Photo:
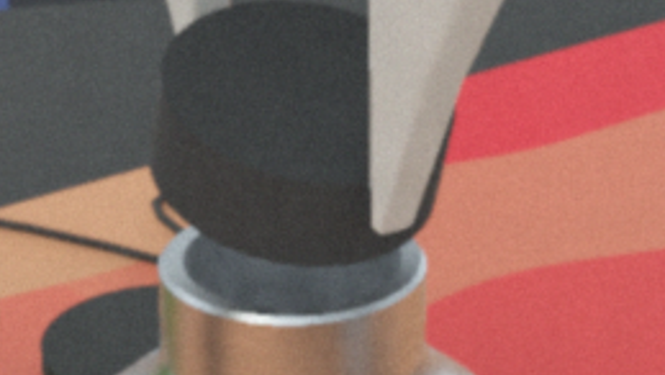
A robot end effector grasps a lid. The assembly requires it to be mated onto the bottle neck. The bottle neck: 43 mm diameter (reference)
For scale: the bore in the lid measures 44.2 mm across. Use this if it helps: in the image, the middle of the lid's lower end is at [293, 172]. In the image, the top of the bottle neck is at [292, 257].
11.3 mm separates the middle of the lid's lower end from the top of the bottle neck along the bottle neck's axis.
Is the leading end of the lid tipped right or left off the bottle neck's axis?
left

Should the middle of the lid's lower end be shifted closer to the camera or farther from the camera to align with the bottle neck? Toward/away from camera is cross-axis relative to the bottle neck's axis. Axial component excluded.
closer

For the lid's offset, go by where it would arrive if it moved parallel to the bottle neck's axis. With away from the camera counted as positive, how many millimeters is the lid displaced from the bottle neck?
8 mm

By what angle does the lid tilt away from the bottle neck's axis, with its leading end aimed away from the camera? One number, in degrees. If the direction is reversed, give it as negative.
14.2

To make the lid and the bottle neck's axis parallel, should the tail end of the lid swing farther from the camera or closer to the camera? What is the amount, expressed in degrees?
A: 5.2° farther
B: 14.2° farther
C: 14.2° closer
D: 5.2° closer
B

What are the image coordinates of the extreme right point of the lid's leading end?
[435, 188]

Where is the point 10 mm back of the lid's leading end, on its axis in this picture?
[302, 123]

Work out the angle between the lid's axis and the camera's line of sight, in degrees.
51.9

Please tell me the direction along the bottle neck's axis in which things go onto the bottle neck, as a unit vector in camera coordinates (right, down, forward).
[-0.02, 0.89, 0.46]

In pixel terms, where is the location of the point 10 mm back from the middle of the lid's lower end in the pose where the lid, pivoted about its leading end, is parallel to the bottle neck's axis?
[292, 115]

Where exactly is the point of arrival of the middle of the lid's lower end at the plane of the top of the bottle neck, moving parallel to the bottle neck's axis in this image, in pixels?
[293, 235]
